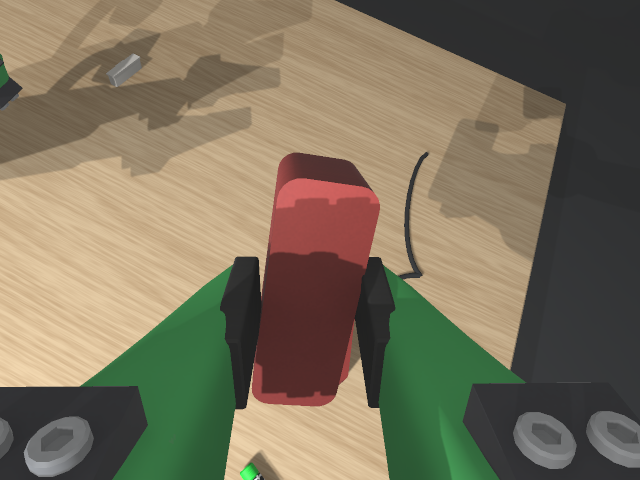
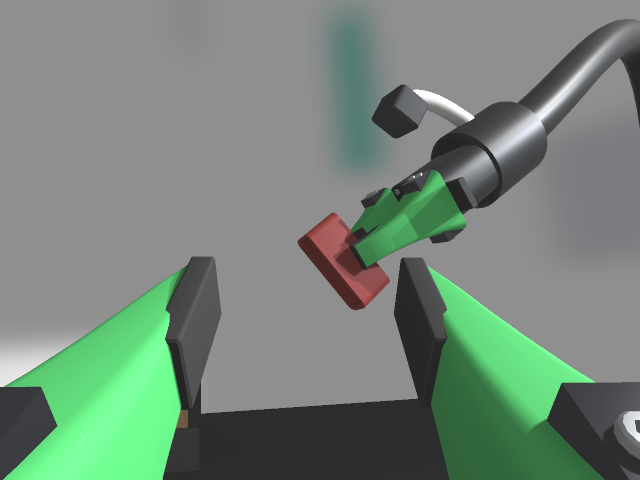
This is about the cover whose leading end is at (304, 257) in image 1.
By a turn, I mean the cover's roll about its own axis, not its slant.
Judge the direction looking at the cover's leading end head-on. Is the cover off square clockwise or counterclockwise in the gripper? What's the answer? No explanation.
counterclockwise
